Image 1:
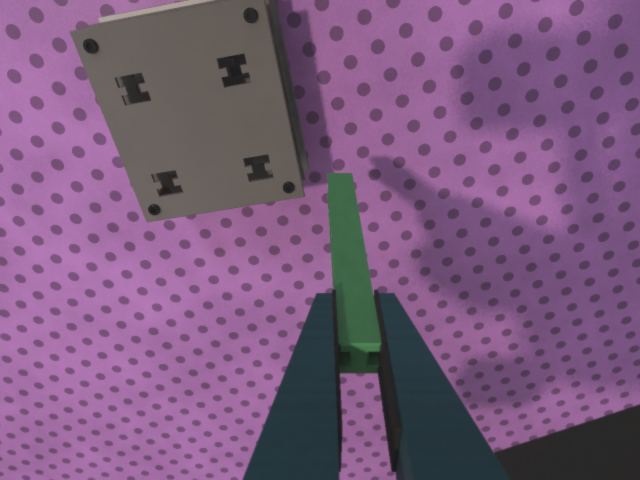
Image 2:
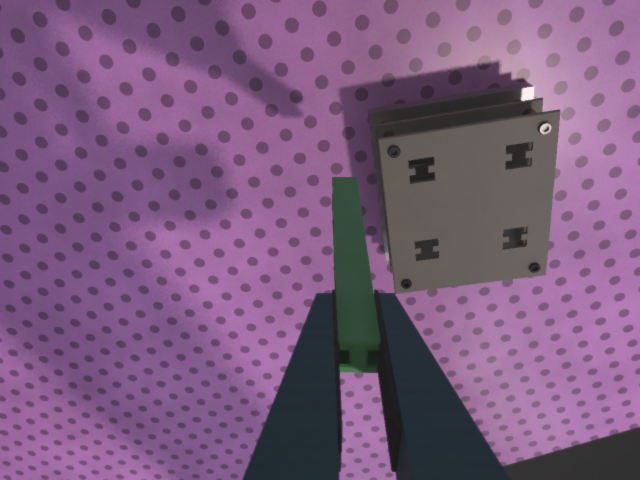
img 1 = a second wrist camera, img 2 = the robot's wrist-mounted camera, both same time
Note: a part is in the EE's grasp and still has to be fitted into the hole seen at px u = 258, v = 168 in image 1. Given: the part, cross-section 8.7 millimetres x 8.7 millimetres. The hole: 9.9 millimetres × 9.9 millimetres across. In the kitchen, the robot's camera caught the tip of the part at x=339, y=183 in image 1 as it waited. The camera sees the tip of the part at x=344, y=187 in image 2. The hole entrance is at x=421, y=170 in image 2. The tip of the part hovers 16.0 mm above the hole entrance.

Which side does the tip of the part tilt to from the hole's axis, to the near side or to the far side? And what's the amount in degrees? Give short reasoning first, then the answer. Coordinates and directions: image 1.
If it were straight, the part would be seen about 24° from end-on
It's seen about 25° from end-on
Its rear end leans 25 - 24 = 1° to the far side, so its tip points to the near side
Answer: Near side, 1 degree
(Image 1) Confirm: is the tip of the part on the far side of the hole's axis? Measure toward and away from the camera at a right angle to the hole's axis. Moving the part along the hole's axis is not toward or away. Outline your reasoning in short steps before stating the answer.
Image 1: tip at x=339, y=183, hole at x=258, y=168
Image 2: tip at x=344, y=187, hole at x=421, y=170
Let g be the gap along the axis, d the offset away from image 1's camera, and s the offset to the right in image 1
s ≈ 30.5 mm
In image 1 it looks -2.0 mm out along the axis: 0.38 g + 0.9 d - 0.19 s = -2.0
In image 2 it looks -5.6 mm out along the axis: 0.42 g - 0.78 d - 0.47 s = -5.6
Solving: g = 16.0 mm, d = -2.6 mm
Answer: No
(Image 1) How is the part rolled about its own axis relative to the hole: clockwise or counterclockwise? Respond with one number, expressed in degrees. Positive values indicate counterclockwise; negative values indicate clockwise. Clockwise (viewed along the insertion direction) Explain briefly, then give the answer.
Across its tip, its midline runs from x=328, y=183 to x=350, y=183
Matched to the hole, that would run from x=328, y=185 to x=350, y=182
So it's rolled about 10° clockwise
Answer: -10
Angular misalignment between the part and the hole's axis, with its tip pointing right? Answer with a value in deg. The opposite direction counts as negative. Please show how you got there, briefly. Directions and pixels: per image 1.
Tip at x=339, y=183
50 mm back along its center line: x=348, y=260
If it were straight, that would be at x=349, y=258
The difference has a component of 0.9 px left
At about 3.66 px/mm, that's 0.9 / 3.66 = 0.2 mm
Its rear end leans asin(0.2 / 50) = 0° that way
Answer: 0
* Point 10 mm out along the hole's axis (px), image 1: x=256, y=178
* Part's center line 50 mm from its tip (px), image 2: x=350, y=261
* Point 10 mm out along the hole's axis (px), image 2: x=426, y=181
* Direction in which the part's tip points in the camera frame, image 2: [0.01, -0.51, 0.86]
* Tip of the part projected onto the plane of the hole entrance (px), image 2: x=343, y=170
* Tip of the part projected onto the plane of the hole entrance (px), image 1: x=337, y=167
